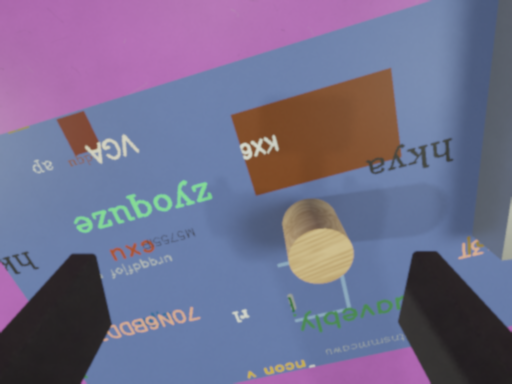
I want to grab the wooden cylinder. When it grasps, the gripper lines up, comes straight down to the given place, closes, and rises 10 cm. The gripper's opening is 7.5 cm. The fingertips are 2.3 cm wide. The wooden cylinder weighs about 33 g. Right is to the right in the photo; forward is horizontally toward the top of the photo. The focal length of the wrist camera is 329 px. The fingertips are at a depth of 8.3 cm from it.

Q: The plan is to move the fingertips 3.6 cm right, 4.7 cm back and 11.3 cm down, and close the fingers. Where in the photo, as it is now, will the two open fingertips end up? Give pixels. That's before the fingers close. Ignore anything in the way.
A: (252, 229) and (371, 228)

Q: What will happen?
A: It's held firmly, and lifts cleanly.
